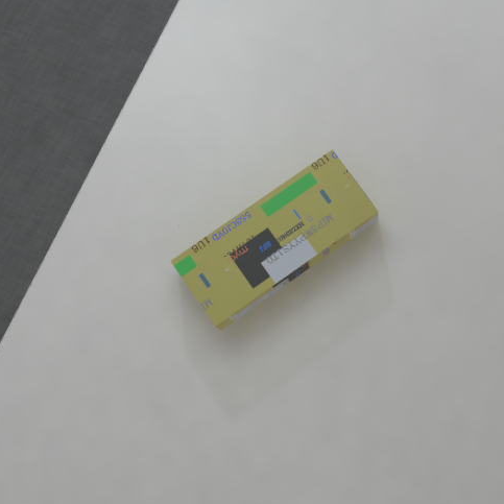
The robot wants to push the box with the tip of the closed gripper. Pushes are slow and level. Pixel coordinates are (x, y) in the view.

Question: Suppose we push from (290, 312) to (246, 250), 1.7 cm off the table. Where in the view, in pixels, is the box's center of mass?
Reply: (276, 239)

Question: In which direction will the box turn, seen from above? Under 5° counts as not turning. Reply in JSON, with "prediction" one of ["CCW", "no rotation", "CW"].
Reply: {"prediction": "CW"}
